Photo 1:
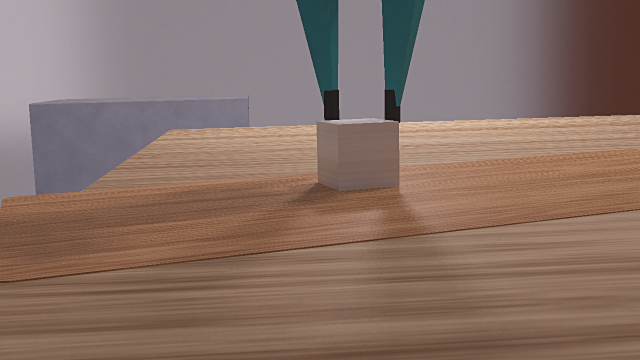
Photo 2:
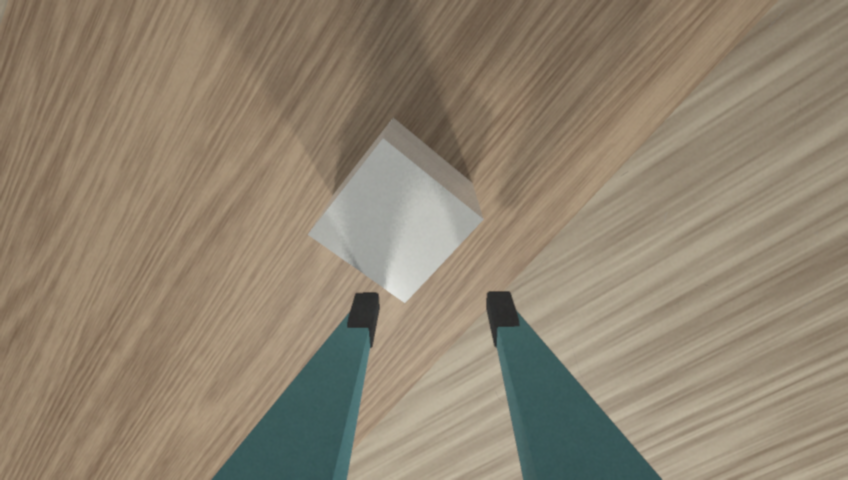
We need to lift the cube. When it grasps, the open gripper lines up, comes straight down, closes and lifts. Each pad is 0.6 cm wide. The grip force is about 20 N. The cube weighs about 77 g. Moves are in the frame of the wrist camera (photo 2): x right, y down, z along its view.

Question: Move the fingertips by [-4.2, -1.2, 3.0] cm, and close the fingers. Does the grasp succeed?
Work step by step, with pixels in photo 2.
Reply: Open fingertips: [292, 264] and [383, 263]
Their height above the table: 0.9 cm
Way in: a finger hits the cube at [396, 296].
Answer: No.
